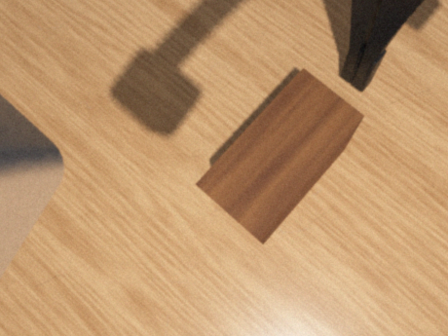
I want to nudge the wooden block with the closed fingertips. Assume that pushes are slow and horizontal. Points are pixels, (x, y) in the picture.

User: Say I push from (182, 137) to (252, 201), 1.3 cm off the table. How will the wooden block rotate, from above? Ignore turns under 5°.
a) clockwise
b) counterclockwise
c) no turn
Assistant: b
